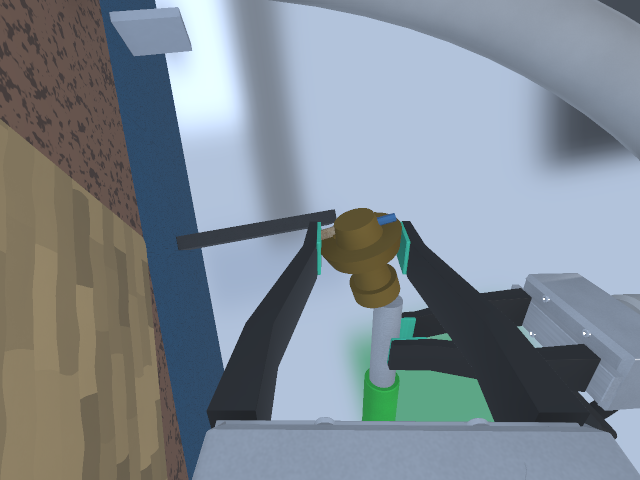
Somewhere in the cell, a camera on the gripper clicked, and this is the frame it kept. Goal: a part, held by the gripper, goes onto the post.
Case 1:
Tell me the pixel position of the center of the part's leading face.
(376, 291)

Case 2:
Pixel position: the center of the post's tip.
(388, 299)

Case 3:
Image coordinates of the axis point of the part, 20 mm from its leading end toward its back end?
(368, 263)

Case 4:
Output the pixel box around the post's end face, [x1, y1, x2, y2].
[374, 291, 403, 308]

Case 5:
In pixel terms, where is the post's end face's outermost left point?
(374, 298)

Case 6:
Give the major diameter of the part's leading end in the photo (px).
47

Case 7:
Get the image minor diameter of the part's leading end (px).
31

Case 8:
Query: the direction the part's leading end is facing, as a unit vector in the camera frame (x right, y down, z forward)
[0.31, 0.80, 0.51]

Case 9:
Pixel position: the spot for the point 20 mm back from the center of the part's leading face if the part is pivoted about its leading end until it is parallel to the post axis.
(379, 259)

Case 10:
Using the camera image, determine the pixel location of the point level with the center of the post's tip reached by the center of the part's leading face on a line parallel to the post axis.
(376, 299)

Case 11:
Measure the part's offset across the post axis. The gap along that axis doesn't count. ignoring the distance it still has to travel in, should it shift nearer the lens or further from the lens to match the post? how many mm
further from the lens, 1.5 mm

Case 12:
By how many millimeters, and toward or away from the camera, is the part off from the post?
1.5 mm toward the camera.

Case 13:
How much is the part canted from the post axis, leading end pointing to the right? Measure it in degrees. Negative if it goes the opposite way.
16

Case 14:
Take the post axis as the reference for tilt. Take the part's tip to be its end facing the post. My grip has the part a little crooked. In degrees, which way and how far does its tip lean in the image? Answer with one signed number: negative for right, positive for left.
-16°

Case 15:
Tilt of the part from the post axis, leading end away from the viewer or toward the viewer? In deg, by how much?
10° away

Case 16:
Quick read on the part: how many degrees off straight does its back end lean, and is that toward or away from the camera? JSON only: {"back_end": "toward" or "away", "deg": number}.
{"back_end": "toward", "deg": 10}
